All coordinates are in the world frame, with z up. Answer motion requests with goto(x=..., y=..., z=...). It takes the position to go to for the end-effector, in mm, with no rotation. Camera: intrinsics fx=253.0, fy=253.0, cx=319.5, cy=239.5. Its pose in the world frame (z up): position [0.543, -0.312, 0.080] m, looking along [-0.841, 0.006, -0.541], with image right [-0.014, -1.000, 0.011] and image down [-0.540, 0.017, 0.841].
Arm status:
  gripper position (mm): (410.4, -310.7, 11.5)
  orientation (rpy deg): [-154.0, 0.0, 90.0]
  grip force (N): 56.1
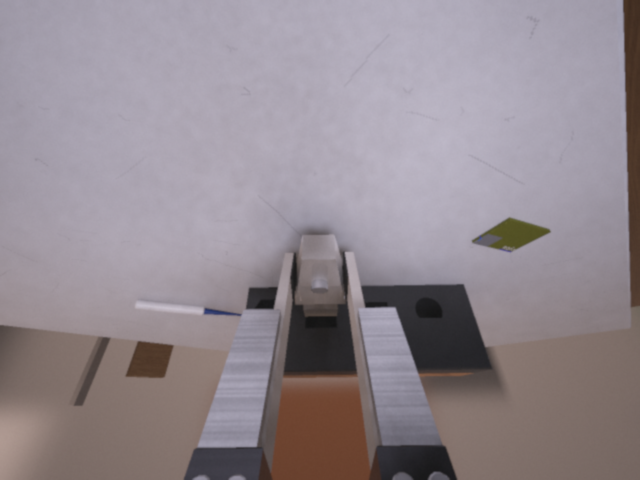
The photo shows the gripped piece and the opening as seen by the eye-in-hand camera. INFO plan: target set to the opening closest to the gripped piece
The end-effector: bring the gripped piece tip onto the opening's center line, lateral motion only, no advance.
goto(x=410.4, y=-310.7, z=14.3)
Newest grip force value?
56.1 N
